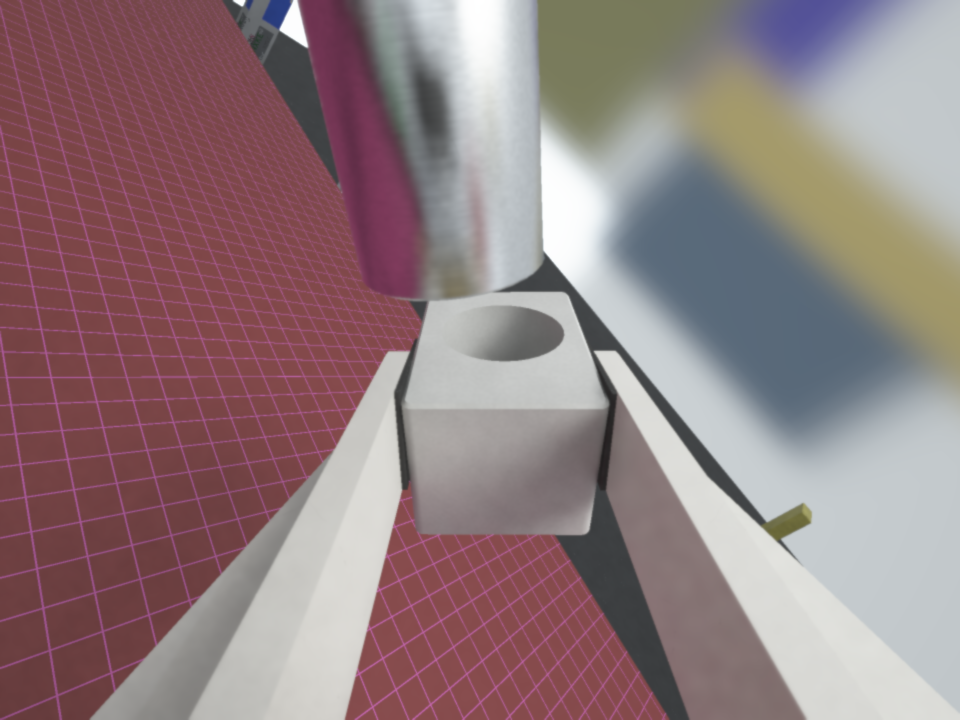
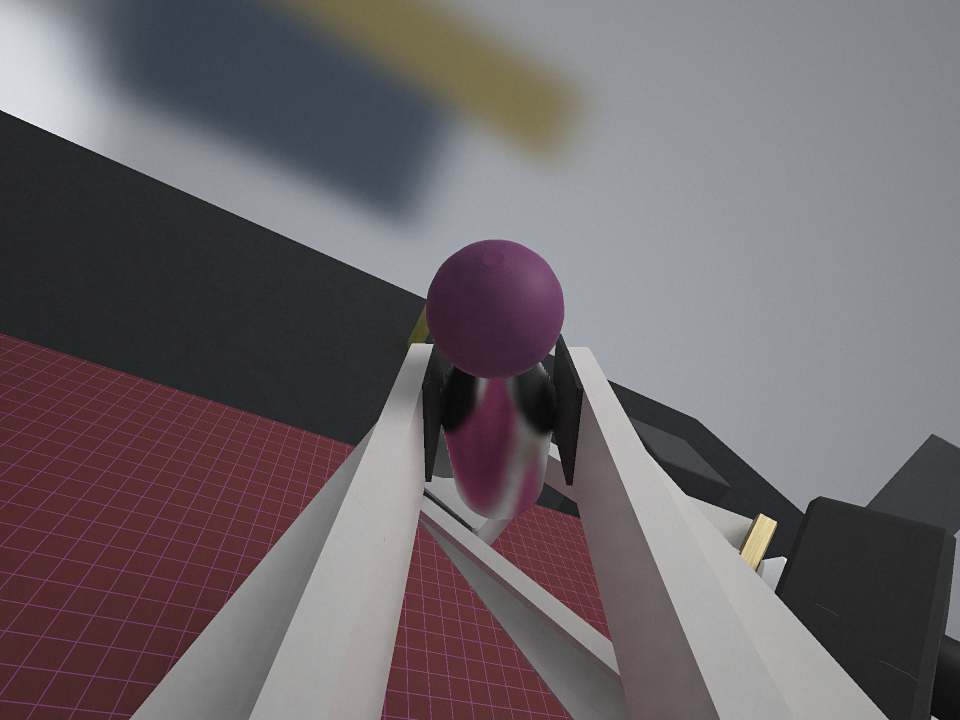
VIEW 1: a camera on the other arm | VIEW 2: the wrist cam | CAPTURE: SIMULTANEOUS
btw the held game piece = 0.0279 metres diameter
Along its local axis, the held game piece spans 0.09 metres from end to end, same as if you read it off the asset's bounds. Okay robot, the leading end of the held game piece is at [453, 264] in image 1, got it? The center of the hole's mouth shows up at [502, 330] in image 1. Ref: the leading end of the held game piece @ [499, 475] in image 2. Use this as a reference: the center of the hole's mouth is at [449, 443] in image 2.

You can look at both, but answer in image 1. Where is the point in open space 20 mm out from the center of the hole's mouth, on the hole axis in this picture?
[504, 247]

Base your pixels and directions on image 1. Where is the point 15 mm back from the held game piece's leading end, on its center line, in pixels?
[439, 160]

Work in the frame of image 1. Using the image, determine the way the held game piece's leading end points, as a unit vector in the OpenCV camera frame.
[0.10, 0.85, 0.51]

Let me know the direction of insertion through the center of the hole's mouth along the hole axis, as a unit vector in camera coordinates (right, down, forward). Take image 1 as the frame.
[0.01, 0.86, 0.51]

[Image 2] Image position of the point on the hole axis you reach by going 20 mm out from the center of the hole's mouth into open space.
[447, 415]

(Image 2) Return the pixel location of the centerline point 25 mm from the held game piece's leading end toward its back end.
[498, 439]

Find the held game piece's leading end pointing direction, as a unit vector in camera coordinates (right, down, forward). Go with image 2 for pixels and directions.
[0.05, 0.59, 0.81]

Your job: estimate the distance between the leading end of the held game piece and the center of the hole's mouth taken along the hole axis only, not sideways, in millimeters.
27

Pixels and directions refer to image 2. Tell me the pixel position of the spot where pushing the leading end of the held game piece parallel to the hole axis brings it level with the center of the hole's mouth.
[496, 510]

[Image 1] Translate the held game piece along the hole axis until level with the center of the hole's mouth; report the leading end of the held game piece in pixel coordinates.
[458, 407]

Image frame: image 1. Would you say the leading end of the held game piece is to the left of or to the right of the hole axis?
left

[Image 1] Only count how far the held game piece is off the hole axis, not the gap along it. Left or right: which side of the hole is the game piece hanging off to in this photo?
left

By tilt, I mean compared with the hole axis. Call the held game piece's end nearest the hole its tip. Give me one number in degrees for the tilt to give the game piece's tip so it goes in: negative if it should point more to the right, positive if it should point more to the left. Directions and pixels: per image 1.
+5°

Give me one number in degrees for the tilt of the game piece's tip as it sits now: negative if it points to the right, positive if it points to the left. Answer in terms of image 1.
-5°

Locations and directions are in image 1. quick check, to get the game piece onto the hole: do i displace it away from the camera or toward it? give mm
away from the camera, 31 mm

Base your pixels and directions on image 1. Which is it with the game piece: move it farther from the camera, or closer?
Move it farther from the camera, 31 mm.

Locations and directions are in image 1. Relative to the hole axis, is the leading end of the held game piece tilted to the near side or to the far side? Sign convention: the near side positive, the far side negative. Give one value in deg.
0

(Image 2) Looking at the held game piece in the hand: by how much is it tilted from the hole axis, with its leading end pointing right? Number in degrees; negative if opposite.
3

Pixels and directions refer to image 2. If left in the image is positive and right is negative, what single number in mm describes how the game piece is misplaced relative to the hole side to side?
-17 mm

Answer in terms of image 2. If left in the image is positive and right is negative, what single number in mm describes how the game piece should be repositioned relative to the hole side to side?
+17 mm
